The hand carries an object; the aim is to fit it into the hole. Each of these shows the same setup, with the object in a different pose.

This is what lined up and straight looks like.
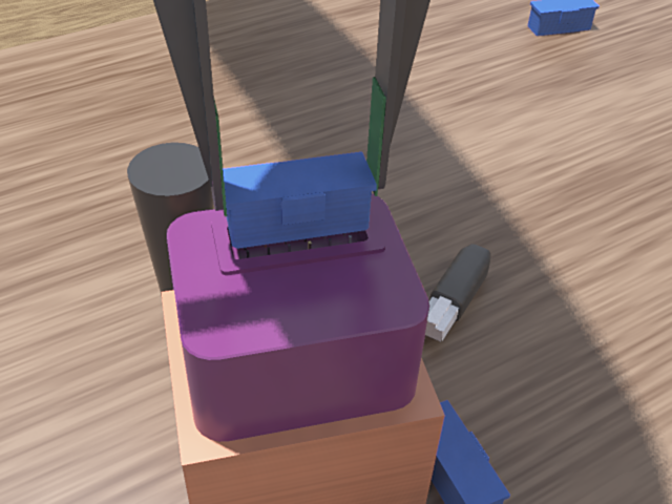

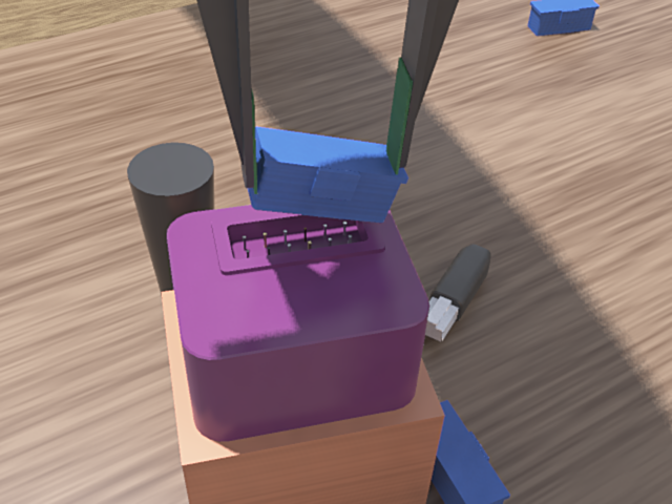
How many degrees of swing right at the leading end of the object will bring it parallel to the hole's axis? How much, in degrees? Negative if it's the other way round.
+16

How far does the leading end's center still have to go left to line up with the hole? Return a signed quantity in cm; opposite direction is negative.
+0.50

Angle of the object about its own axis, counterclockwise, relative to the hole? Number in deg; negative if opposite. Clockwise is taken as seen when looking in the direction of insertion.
-1

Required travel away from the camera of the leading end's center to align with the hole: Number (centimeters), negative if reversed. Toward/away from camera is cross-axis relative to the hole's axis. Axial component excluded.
-0.11
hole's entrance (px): (297, 232)
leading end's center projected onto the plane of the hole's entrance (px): (314, 230)
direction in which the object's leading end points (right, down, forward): [-0.30, 0.74, 0.60]
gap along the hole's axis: 1.12 cm

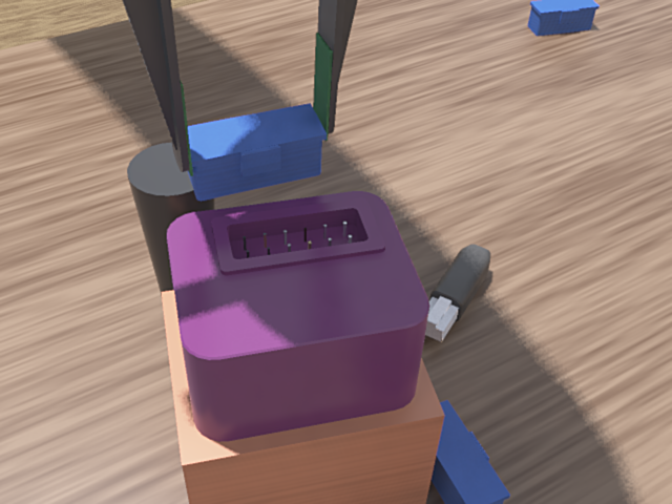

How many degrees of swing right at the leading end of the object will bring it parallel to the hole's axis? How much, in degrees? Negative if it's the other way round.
0

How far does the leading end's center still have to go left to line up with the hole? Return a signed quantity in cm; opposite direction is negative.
-1.22

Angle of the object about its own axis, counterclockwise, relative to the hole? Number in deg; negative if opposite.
+6

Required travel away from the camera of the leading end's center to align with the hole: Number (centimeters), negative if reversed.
-2.50
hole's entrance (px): (297, 232)
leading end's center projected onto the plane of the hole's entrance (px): (254, 179)
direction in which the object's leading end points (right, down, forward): [-0.04, 0.65, 0.76]
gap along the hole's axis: 0.25 cm

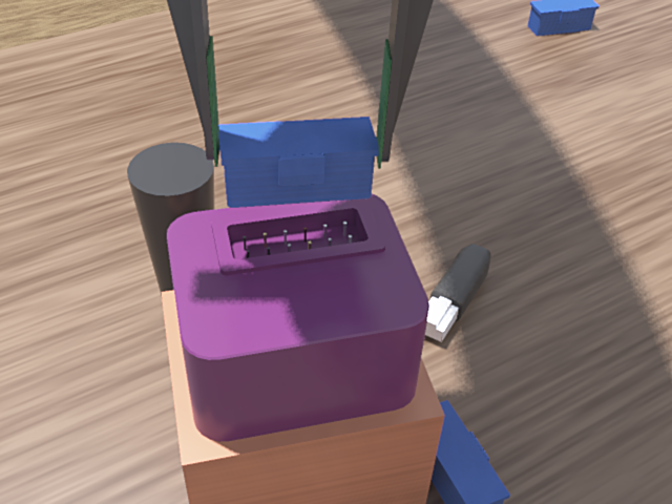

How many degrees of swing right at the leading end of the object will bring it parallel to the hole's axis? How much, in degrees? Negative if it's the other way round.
+1

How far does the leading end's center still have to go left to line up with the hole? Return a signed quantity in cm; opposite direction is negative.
0.00

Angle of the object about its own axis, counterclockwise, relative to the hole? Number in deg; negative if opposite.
-5

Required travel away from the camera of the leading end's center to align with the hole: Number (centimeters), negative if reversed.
0.00
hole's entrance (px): (297, 232)
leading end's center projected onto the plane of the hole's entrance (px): (297, 232)
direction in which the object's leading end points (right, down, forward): [-0.04, 0.72, 0.69]
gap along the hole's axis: 1.71 cm

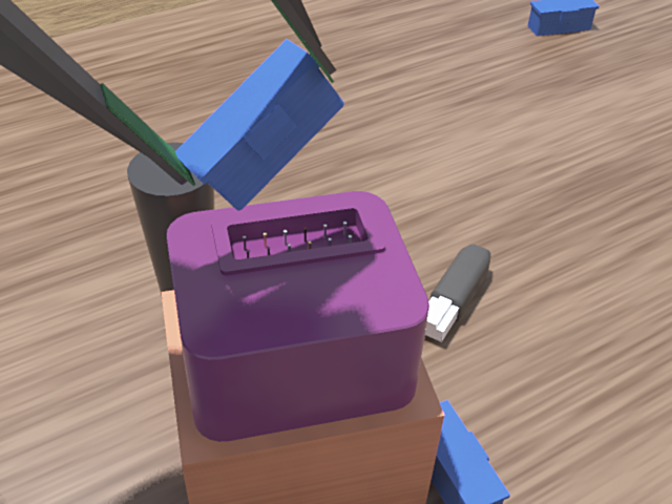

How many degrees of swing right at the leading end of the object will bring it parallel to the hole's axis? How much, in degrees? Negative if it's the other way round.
-30

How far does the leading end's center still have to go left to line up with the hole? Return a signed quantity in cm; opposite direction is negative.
-0.47

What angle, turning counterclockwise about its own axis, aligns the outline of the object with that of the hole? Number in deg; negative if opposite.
-21

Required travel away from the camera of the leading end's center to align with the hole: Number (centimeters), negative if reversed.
+0.07
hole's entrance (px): (297, 232)
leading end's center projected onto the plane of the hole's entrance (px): (281, 234)
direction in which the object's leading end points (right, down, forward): [0.47, 0.48, 0.74]
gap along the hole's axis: 3.13 cm

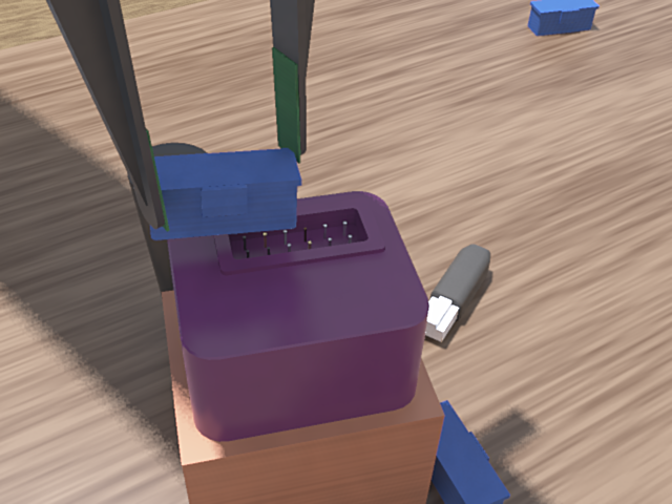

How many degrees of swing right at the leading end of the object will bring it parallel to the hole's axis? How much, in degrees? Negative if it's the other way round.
+2

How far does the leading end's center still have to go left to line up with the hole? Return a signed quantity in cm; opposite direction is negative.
-2.07

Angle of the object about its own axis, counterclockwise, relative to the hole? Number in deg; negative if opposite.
-2

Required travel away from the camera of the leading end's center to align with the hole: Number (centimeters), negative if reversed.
+0.30
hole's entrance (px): (297, 232)
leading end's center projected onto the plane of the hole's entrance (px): (225, 243)
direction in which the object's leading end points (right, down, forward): [-0.06, 0.76, 0.65]
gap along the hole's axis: 0.95 cm

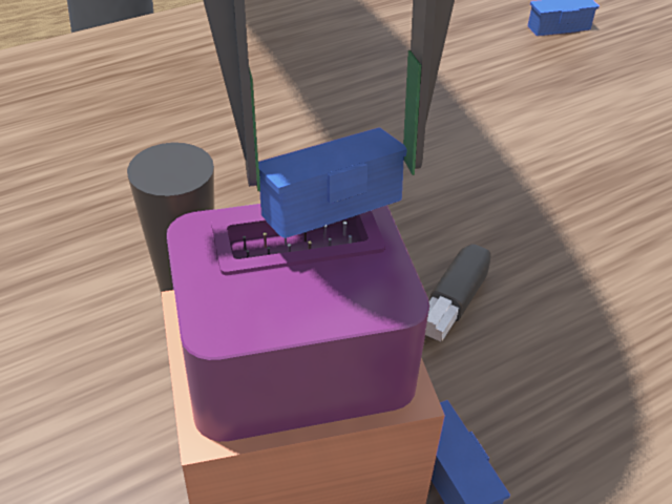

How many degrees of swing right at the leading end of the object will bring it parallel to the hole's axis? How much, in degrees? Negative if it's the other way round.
-2

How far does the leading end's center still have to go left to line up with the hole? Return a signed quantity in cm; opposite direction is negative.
+0.99

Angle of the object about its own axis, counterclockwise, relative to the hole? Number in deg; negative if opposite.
+17

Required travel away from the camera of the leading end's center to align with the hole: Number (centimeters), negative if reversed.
-0.22
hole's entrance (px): (297, 232)
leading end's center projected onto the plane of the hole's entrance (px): (331, 228)
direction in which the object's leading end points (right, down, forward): [0.01, 0.81, 0.58]
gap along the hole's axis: 0.80 cm

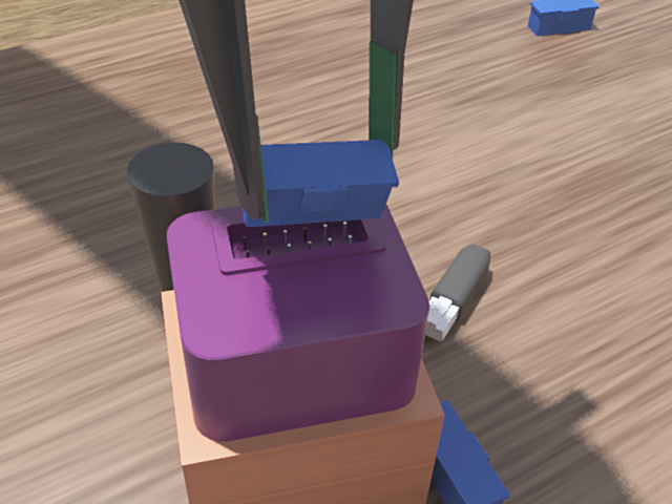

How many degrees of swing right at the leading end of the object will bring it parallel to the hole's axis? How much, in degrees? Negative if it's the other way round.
+8

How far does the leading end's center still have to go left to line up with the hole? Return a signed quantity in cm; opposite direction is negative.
+0.38

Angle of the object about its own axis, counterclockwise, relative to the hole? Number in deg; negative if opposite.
-1

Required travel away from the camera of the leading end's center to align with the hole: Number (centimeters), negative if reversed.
-0.07
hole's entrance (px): (297, 232)
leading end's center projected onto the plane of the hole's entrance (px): (310, 231)
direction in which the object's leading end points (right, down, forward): [-0.17, 0.55, 0.82]
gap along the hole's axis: 1.11 cm
